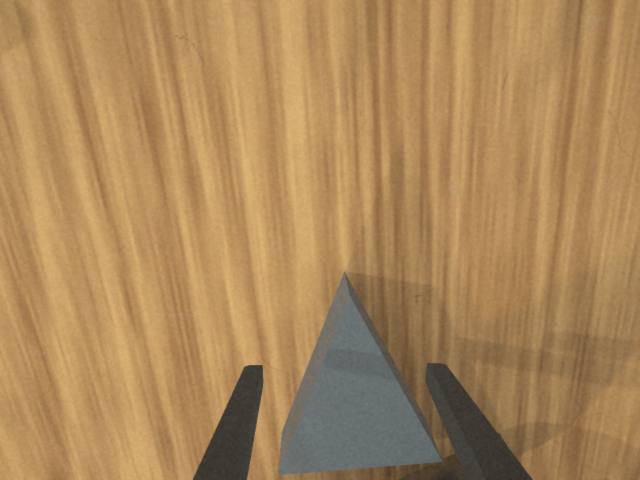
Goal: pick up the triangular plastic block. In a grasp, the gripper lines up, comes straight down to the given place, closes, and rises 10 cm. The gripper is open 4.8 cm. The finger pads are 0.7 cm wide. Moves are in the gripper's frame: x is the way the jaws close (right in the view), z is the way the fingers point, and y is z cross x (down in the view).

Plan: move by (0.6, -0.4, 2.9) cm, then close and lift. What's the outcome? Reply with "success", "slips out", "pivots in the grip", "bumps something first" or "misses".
success
